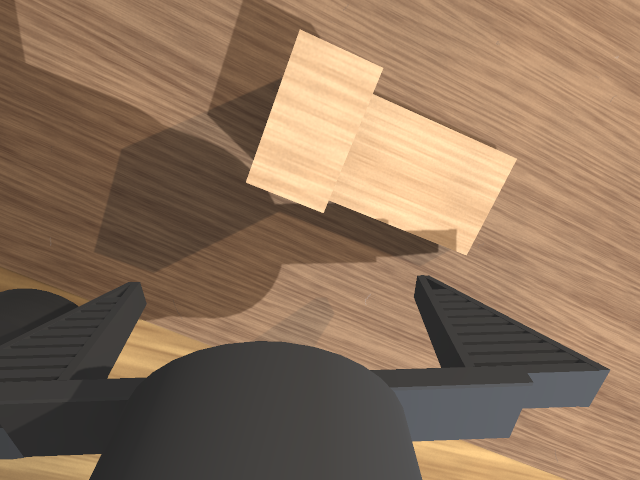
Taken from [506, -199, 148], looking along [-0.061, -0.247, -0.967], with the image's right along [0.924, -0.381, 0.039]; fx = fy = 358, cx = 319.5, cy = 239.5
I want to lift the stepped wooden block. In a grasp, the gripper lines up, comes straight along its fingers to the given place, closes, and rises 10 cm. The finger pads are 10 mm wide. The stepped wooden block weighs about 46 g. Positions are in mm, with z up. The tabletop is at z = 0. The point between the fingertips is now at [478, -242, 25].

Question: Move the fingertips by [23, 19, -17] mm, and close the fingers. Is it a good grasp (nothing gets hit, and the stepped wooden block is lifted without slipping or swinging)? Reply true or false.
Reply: false
